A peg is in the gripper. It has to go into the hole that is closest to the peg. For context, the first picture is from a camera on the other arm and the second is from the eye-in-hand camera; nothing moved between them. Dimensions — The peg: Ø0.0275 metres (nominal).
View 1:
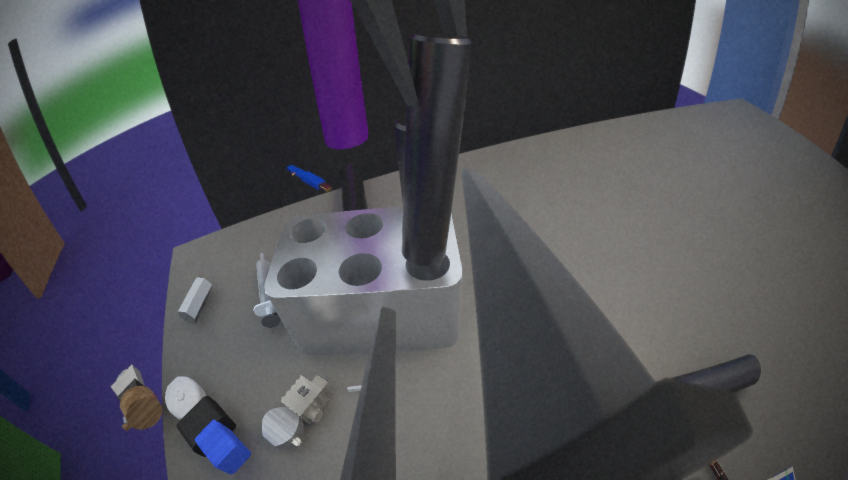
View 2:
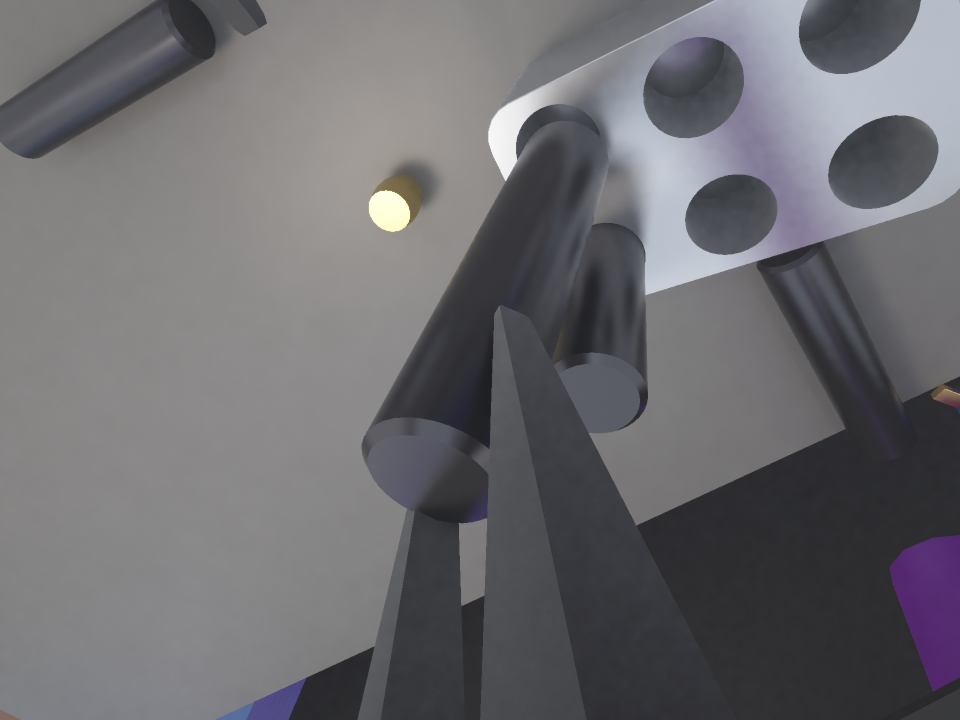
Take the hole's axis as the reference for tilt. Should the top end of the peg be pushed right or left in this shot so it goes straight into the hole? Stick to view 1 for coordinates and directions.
Left.

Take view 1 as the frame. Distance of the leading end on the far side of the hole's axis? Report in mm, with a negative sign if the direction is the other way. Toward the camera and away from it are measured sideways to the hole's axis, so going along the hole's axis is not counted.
2.8

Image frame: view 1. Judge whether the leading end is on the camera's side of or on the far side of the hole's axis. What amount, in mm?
2.8 mm to the far side

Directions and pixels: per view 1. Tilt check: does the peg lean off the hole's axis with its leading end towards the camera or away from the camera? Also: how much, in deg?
3° towards

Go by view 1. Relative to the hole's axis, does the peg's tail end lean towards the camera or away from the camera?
Away
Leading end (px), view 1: (423, 253)
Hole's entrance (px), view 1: (427, 263)
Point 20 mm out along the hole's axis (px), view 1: (426, 240)
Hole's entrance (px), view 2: (558, 149)
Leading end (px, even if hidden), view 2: (565, 161)
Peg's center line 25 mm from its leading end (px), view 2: (550, 197)
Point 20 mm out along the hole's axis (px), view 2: (551, 170)
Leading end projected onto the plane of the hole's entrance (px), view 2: (567, 154)
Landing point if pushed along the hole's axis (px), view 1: (424, 260)
